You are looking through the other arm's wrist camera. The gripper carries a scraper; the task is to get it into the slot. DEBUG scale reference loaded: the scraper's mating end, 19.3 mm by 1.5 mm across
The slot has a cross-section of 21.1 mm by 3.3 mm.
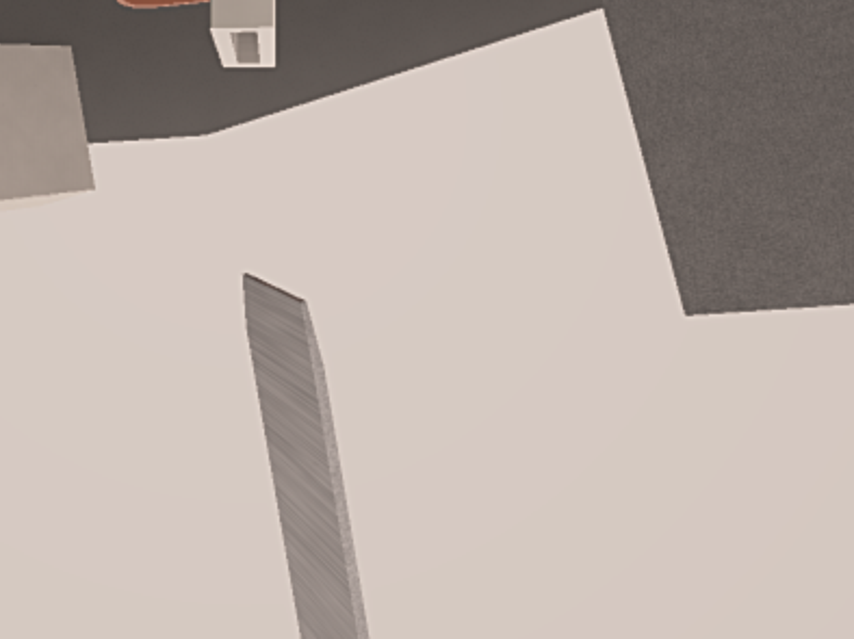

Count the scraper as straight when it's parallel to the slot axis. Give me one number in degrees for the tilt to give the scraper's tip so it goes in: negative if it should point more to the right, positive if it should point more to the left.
-9°
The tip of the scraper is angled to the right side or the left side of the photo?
It is angled to the left side.
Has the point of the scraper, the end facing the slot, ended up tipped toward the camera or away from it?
Toward the camera
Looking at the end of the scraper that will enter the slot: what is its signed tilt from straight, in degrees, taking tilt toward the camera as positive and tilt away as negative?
13°
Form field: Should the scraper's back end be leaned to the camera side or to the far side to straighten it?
The back end should be leaned 13° to the camera side.
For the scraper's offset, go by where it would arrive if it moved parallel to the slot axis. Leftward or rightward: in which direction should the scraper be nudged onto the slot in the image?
Leftward
